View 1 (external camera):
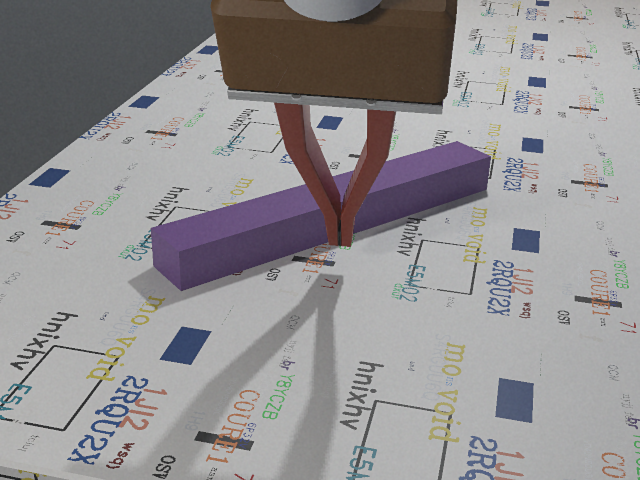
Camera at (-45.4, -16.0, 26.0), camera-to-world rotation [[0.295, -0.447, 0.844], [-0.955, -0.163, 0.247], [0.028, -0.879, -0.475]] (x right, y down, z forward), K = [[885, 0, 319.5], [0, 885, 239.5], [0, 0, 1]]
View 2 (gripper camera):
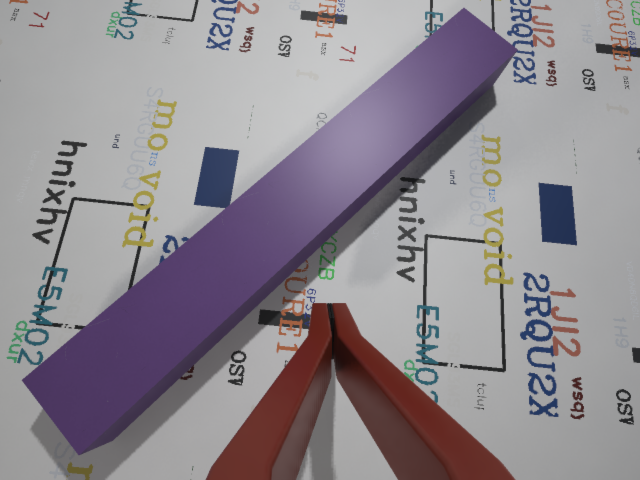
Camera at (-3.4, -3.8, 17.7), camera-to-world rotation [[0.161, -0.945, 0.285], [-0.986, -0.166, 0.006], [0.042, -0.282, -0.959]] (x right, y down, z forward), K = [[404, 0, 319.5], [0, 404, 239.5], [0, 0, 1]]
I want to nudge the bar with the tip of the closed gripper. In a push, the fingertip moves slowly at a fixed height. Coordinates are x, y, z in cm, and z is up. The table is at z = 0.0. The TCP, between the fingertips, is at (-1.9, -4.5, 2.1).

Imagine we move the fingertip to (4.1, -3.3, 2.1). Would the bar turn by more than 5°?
No
